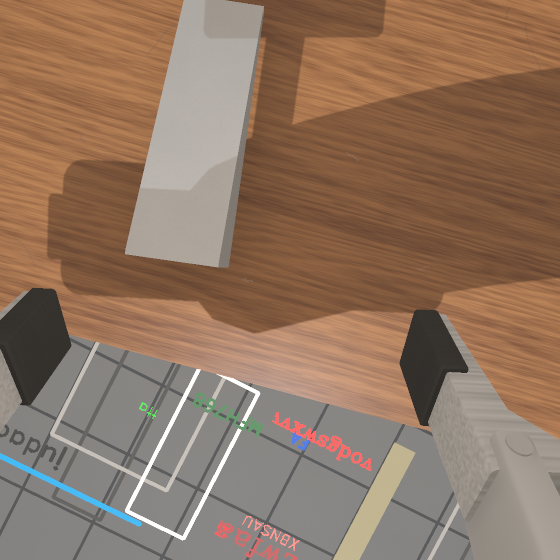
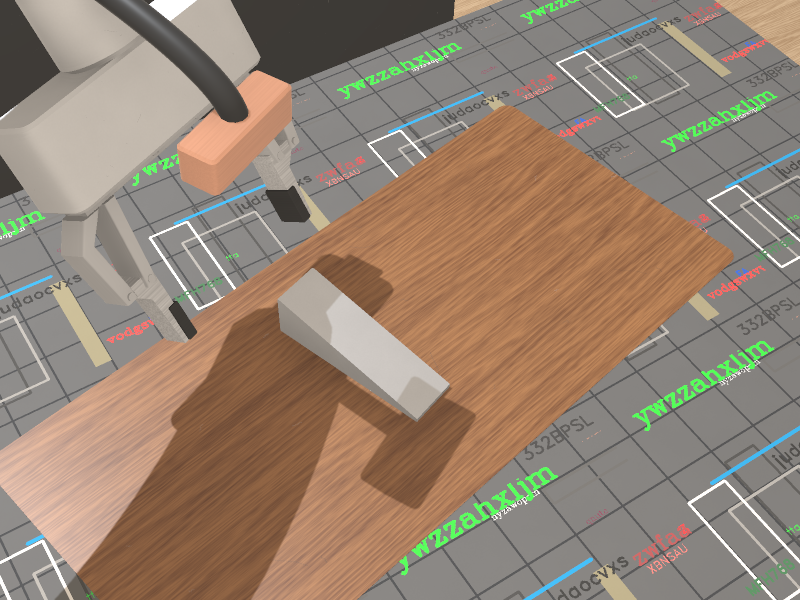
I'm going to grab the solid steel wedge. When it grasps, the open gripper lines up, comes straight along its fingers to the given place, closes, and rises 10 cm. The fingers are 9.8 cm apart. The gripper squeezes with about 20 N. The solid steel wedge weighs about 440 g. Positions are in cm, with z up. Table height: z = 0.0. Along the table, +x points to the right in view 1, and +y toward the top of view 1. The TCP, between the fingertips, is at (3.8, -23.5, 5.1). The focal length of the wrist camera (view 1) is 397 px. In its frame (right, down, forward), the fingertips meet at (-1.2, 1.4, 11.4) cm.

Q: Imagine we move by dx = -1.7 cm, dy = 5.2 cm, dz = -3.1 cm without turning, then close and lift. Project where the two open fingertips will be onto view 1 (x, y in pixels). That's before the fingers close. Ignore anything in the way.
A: (59, 164) and (331, 180)

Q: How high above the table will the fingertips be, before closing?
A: 2.0 cm

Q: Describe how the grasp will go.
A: It's held firmly, and lifts cleanly.
